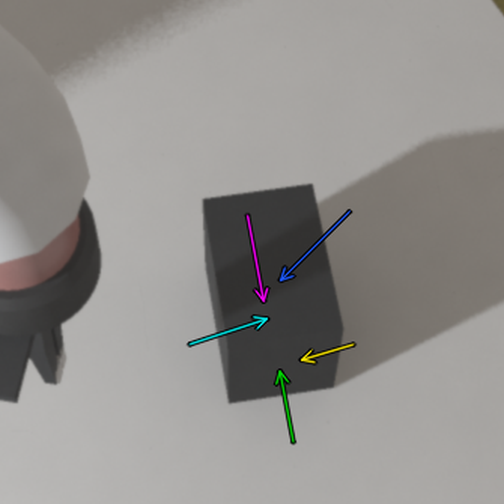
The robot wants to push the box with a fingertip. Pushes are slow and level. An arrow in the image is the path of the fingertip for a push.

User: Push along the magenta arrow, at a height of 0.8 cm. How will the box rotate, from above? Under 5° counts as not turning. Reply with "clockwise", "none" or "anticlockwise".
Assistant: none

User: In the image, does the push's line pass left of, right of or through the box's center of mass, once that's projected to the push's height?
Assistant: Through it

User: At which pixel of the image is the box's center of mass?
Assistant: [269, 295]

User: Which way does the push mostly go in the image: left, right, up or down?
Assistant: down

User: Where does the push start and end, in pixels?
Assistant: From [247, 215] to [263, 300]
